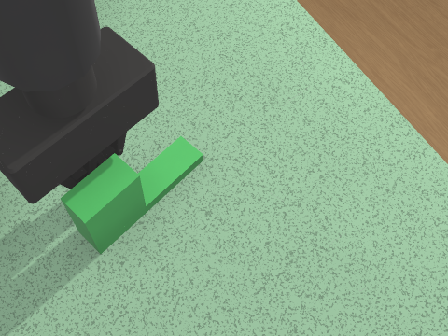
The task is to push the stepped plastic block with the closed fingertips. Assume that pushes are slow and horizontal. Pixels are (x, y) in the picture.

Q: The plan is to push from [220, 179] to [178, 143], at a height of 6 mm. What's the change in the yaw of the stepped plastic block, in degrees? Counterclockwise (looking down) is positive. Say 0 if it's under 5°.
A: 23
